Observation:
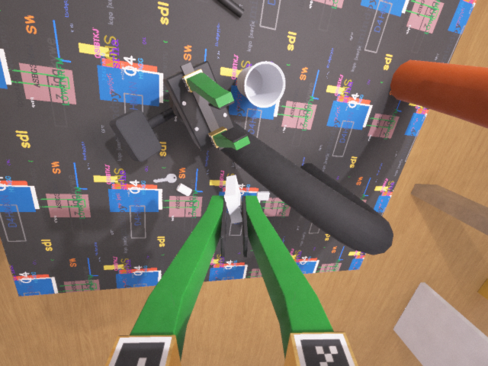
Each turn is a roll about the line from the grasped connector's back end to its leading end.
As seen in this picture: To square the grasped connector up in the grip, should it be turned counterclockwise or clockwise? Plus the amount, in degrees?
13° clockwise
